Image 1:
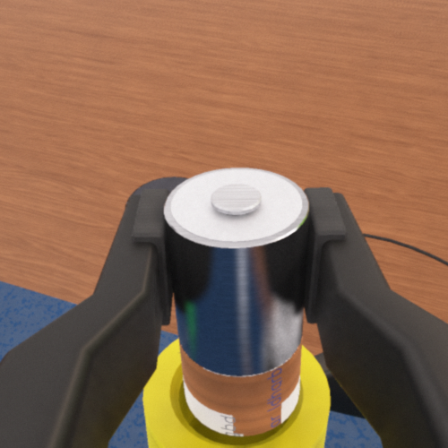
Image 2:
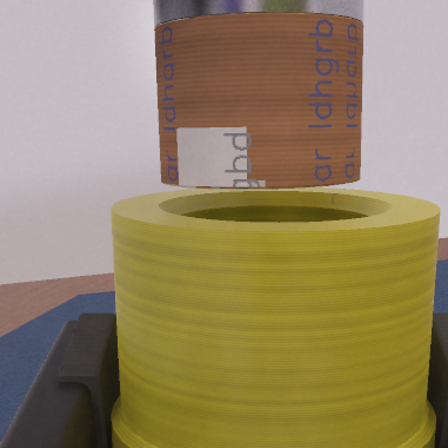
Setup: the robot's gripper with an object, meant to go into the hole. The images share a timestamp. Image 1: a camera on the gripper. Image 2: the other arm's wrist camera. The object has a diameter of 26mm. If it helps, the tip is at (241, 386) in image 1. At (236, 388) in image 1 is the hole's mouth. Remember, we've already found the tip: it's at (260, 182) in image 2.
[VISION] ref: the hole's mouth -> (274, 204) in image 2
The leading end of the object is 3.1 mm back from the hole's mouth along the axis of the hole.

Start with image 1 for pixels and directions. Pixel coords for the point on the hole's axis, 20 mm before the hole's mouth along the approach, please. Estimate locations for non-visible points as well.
(237, 325)
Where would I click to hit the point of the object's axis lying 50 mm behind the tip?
(236, 202)
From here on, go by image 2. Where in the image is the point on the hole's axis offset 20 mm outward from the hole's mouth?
(276, 45)
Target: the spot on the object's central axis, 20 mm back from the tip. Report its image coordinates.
(258, 19)
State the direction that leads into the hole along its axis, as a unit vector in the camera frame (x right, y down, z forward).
[0.00, 0.96, 0.28]
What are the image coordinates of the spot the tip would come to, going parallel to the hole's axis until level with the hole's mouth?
(260, 205)
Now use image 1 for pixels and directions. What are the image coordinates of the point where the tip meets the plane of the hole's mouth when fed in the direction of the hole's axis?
(241, 395)
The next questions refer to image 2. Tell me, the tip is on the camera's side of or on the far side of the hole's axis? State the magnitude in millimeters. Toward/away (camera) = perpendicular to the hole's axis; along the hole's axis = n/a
camera's side, 1.3 mm
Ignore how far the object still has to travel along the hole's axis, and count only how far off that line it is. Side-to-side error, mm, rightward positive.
-1.9 mm
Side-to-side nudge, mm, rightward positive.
1.9 mm
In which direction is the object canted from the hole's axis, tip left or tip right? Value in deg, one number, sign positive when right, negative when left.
1
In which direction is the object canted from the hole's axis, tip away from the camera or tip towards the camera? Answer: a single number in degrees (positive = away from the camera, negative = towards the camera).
-2
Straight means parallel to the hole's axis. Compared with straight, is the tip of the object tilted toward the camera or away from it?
The tip is tilted 2° toward the camera.
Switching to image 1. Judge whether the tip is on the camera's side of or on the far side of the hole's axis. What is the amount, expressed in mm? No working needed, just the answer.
camera's side, 1.9 mm
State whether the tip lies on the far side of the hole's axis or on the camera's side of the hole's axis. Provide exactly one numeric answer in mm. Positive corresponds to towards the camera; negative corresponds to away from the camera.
1.9
